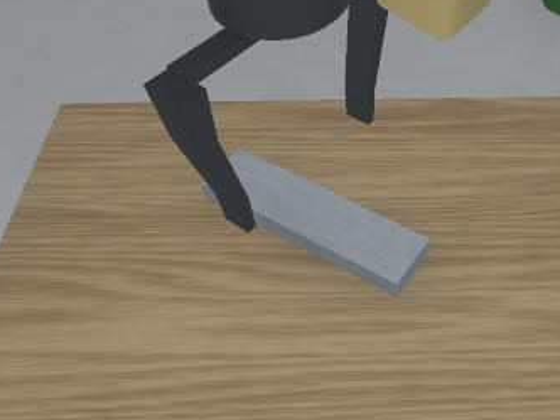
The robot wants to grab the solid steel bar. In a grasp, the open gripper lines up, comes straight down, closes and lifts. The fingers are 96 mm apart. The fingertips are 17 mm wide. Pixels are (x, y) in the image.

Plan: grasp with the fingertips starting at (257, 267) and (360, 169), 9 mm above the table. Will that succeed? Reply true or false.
true
